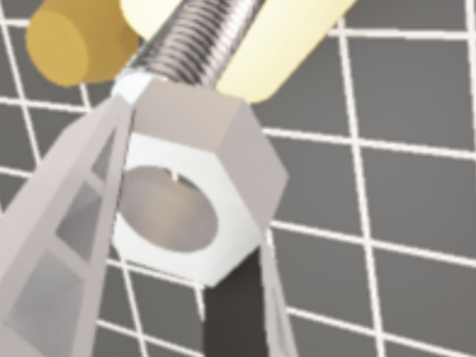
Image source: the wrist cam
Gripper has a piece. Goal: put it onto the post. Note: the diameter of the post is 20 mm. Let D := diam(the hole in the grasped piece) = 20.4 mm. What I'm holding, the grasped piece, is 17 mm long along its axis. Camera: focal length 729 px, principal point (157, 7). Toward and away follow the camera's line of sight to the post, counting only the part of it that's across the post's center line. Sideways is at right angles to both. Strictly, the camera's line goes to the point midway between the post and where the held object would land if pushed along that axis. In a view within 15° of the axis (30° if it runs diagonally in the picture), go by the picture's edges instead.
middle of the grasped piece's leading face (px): (197, 151)
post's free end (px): (149, 110)
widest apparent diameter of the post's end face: 84 px
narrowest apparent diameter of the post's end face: 61 px
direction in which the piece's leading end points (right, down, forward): [0.39, -0.46, 0.80]
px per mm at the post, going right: 4.7
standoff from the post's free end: 8.4 mm
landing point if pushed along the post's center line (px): (211, 126)
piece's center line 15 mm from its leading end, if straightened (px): (169, 202)

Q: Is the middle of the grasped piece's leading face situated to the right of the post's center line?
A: yes

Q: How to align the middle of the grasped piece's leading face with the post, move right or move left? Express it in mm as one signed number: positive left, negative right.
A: 12.8
